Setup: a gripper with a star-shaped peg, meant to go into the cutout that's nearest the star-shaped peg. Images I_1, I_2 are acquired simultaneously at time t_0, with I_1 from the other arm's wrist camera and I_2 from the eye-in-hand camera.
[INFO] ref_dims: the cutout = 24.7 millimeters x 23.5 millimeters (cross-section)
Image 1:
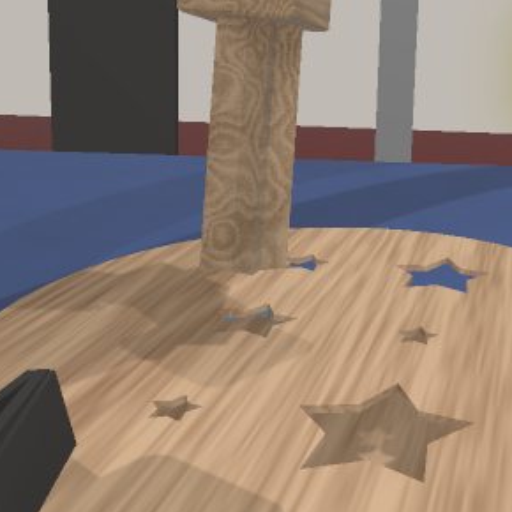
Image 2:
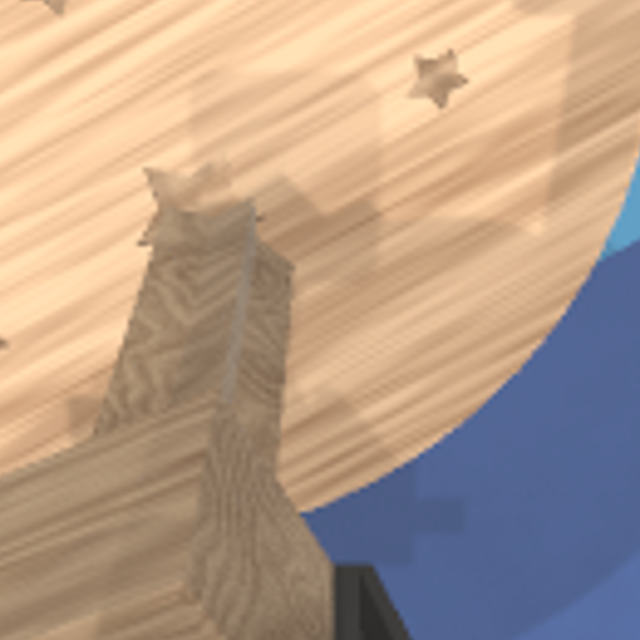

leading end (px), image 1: (240, 266)
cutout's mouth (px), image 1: (253, 320)
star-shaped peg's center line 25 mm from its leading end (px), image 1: (246, 179)
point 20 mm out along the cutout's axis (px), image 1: (254, 254)
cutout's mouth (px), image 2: (197, 211)
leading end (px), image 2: (221, 253)
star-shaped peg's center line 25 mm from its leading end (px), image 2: (205, 331)
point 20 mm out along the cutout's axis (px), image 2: (201, 253)
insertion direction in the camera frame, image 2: [-0.16, -0.36, 0.92]
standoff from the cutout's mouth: 16.9 mm
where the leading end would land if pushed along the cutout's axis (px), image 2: (216, 218)
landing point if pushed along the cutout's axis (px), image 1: (239, 322)

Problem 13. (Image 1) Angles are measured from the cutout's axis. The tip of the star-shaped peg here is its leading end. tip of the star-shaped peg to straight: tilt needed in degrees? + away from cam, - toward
+10°

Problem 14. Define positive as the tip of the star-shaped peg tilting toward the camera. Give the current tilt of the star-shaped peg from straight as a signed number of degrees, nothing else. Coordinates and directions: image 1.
10

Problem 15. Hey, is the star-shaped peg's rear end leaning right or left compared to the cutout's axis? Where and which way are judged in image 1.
right

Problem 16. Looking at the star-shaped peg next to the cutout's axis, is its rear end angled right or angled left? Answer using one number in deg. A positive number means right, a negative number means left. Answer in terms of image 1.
3

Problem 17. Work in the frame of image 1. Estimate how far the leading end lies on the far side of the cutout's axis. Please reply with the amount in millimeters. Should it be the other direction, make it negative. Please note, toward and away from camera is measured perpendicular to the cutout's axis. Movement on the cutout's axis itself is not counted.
-1.1

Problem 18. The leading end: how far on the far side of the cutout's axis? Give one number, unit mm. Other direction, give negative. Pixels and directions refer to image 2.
1.8
